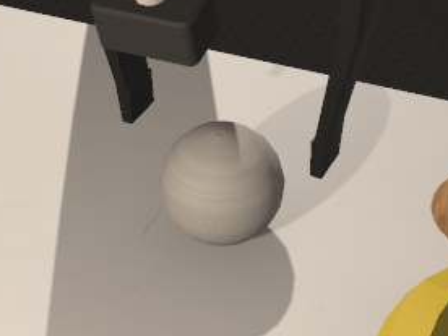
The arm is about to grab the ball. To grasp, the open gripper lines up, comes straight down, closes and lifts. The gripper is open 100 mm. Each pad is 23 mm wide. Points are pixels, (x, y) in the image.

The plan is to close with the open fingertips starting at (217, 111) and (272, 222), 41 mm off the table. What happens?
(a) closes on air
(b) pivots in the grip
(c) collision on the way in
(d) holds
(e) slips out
d
